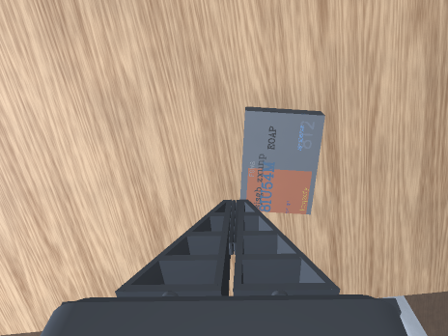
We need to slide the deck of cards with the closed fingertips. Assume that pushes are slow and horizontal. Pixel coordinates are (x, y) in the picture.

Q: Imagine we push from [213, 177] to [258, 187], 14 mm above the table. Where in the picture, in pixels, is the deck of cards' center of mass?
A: [279, 162]

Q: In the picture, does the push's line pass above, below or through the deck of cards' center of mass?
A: Below it

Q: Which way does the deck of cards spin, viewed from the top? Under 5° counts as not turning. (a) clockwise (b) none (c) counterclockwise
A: c
